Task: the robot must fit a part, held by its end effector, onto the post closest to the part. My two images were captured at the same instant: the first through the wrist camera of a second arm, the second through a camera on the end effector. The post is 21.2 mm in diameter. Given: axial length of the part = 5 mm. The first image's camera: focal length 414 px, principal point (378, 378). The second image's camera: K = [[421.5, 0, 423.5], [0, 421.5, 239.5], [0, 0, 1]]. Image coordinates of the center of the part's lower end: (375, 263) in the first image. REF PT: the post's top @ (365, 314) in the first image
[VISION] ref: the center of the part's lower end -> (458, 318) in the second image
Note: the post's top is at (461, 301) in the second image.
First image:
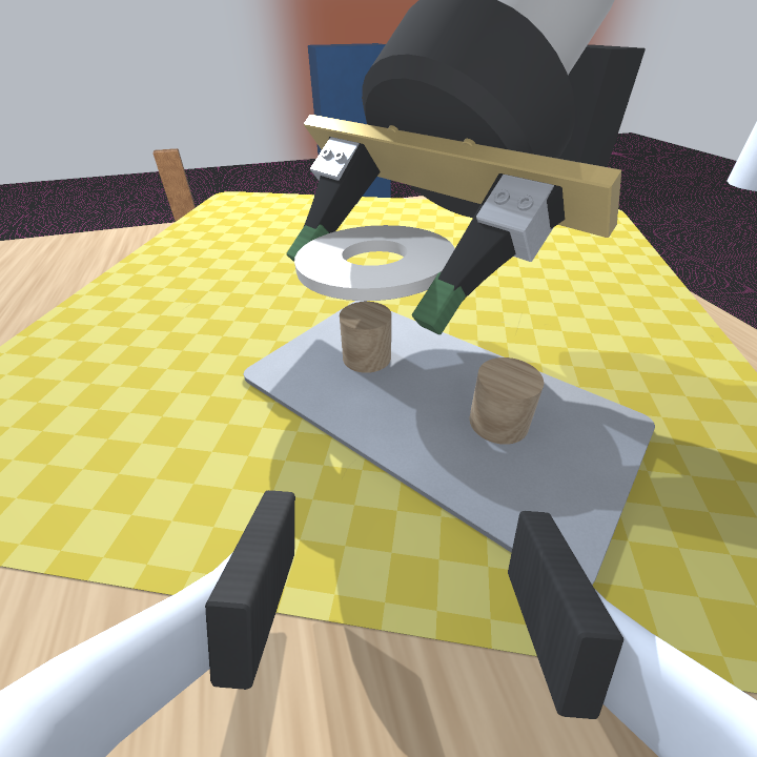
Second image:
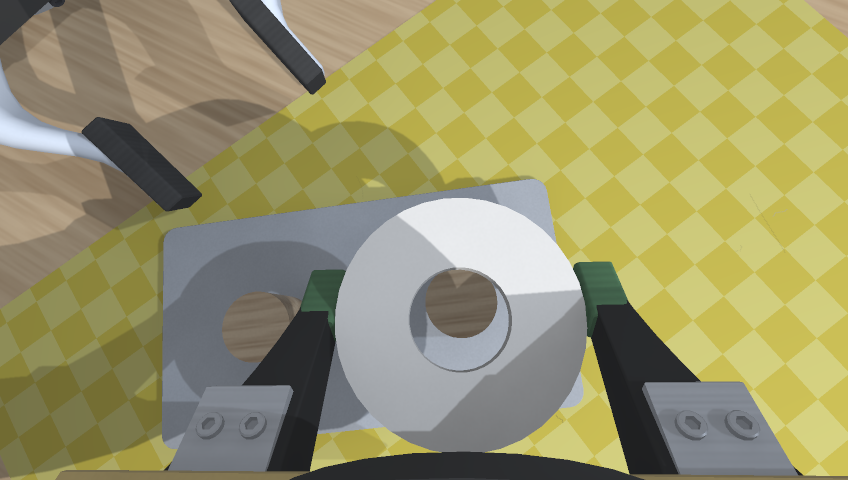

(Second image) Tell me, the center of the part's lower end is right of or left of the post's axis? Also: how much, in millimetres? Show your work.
Bottom at (458, 318), post at (461, 301)
Gap along the axis ≈ 20.4 mm
Pushed straight on, it lands at (459, 319)
Its miss has a component of 2.3 px left
Scale that way ≈ 3.42 px/mm
Offset = 2.3 / 3.42 = 0.7 mm
Final answer: 0.7 mm left
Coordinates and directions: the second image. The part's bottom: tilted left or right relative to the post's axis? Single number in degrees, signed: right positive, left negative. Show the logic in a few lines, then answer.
Bottom at (458, 318)
10 mm back along its center line: (461, 318)
If it were straight, that would be at (458, 318)
The difference has a component of 2.6 px right
At about 4.52 px/mm, that's 2.6 / 4.52 = 0.6 mm
Its back end leans asin(0.6 / 10) = 3° that way, so its bottom points left
Final answer: -3
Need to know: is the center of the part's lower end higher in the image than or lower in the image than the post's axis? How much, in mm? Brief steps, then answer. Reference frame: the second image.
Bottom at (458, 318), post at (461, 301)
Gap along the axis ≈ 20.4 mm
Pushed straight on, it lands at (459, 319)
Its miss has a component of 18.2 px down in the image
Scale that way ≈ 3.45 px/mm
Offset = 18.2 / 3.45 = 5.3 mm
Final answer: 5.3 mm lower
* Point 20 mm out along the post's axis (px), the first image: (363, 268)
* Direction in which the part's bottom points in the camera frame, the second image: [0.02, 0.19, 0.98]
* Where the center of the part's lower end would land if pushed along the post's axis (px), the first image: (376, 310)
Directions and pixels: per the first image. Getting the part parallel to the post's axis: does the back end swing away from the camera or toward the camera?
Toward
